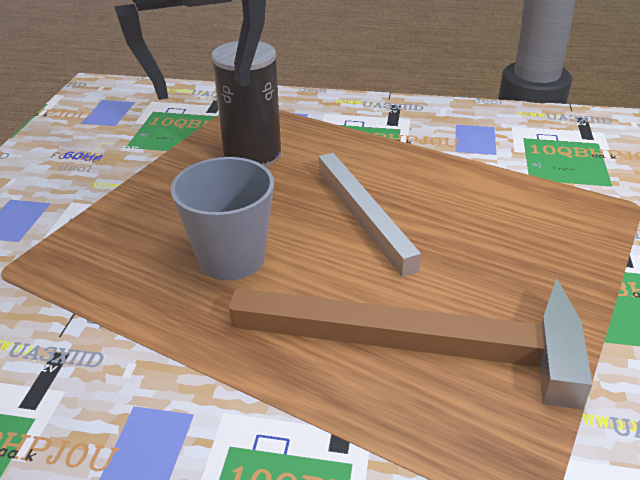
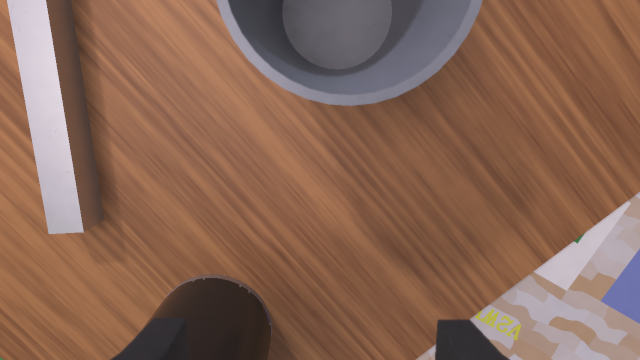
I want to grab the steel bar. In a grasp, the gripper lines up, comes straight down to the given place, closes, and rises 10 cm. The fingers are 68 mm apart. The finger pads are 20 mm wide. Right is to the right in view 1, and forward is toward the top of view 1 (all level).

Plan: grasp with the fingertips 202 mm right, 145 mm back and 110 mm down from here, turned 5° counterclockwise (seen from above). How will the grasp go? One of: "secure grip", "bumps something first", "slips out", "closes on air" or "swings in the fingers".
closes on air
